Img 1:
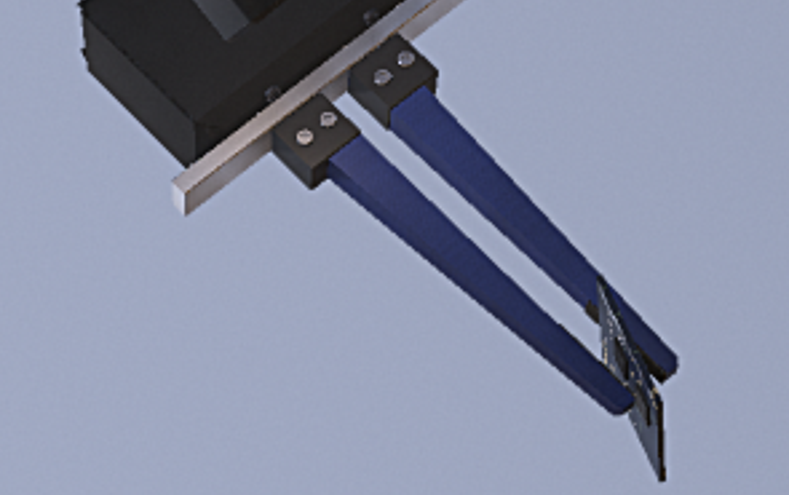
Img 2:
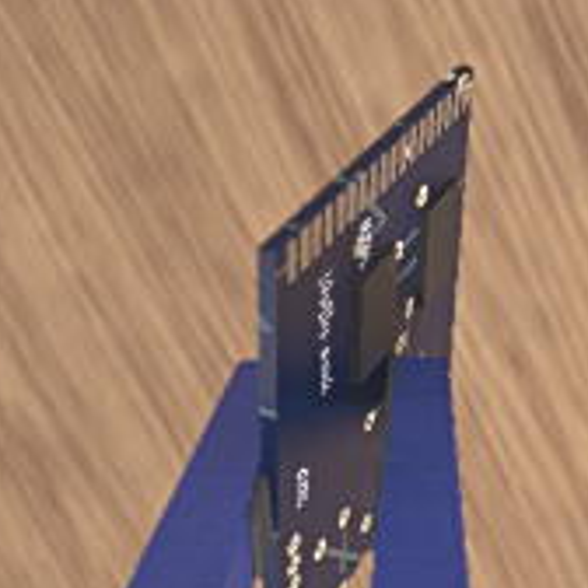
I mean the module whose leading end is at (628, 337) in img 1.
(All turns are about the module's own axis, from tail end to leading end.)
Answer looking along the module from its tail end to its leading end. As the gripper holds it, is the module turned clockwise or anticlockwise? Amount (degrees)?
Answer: 22.3° anticlockwise
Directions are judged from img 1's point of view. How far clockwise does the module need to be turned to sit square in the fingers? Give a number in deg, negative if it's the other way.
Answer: -22.3
